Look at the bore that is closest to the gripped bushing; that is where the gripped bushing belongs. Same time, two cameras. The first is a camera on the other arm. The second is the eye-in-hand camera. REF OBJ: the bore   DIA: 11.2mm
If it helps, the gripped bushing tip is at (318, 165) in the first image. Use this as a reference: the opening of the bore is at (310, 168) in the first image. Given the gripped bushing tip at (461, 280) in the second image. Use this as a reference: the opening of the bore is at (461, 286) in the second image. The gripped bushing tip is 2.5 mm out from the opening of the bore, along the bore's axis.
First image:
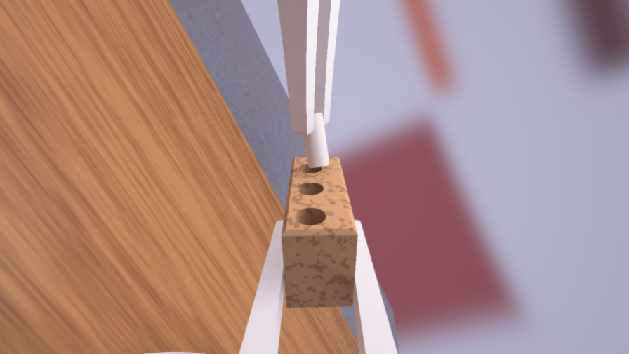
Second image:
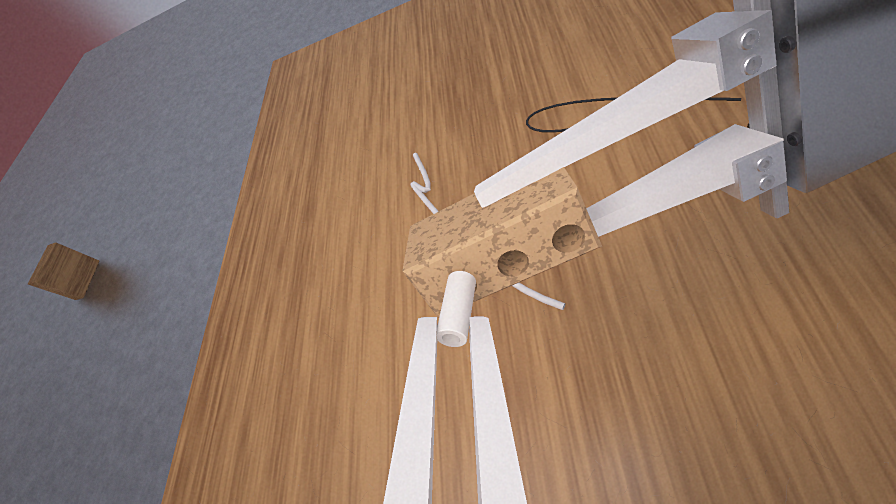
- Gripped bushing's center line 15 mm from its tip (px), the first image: (314, 134)
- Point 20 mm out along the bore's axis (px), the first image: (309, 128)
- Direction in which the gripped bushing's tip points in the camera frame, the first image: [0.14, 0.97, 0.19]
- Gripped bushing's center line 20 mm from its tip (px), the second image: (453, 327)
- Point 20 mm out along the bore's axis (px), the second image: (463, 324)
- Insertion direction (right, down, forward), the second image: [-0.01, -0.53, 0.85]
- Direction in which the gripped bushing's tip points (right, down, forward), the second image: [0.16, -0.72, 0.68]
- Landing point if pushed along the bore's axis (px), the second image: (461, 276)
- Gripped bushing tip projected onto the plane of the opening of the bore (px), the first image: (318, 170)

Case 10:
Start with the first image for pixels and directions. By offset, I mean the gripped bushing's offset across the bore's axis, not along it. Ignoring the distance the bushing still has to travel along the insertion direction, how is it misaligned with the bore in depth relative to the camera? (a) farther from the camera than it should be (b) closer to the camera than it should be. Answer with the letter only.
b

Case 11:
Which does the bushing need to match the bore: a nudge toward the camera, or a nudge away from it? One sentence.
It needs a nudge away from the camera.

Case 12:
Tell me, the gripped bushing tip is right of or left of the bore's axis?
Right

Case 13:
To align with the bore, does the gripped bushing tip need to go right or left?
Left

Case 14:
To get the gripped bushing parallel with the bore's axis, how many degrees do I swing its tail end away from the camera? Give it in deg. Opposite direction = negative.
-15

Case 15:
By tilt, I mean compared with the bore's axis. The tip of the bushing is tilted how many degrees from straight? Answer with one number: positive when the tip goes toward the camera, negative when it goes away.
+15°

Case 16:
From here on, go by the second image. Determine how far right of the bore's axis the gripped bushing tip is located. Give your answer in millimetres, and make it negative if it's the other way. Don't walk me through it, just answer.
0.2

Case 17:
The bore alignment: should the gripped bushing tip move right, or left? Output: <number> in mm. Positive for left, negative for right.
0.2

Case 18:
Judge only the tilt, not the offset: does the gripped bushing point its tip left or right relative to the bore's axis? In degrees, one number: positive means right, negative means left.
10

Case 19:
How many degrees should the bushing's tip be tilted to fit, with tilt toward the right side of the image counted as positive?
-10°
